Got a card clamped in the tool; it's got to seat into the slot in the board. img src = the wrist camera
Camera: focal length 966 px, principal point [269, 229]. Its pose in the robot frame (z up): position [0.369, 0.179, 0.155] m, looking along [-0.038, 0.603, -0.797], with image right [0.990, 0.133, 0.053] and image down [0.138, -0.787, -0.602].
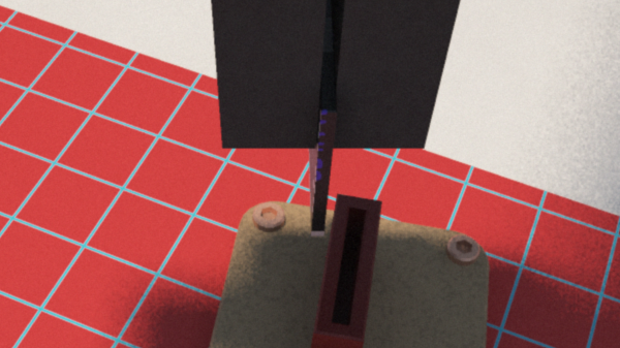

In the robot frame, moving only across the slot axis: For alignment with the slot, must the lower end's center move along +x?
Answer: Yes

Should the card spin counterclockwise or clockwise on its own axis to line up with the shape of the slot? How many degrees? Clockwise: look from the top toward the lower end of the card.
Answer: 10.0 degrees clockwise

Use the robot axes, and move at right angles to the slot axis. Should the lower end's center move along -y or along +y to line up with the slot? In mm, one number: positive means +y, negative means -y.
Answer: -6.8

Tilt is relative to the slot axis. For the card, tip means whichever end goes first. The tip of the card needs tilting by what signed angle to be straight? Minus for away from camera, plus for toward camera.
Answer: +6.1°

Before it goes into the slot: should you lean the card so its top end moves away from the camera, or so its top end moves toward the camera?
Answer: away

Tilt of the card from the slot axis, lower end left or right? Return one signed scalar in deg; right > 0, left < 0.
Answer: 1.6

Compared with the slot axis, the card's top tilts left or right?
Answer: Left

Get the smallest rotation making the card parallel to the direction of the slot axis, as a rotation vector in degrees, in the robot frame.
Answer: [-6, 2, 0]

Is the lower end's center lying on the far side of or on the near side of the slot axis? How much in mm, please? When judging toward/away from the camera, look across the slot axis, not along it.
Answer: 6.5 mm to the far side

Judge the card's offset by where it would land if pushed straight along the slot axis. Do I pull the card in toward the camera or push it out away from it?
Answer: Pull it in toward the camera, 6.5 mm.

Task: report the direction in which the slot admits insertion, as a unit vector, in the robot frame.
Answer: [0.00, 0.00, -1.00]

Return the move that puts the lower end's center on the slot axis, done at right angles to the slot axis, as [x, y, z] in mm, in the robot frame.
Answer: [8.0, -6.8, 0.0]
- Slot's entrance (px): [349, 262]
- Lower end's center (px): [315, 174]
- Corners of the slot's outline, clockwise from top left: [349, 205], [366, 208], [350, 324], [331, 321]
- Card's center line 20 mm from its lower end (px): [321, 98]
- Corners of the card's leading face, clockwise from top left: [307, 117], [319, 117], [323, 236], [310, 236]
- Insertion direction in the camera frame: [-0.05, 0.60, 0.80]
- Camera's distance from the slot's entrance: 16.8 cm
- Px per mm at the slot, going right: 5.8
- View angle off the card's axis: 34.7 degrees
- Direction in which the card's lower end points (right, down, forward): [-0.01, 0.52, 0.85]
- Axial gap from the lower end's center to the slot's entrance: 13.9 mm
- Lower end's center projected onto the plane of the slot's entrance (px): [308, 225]
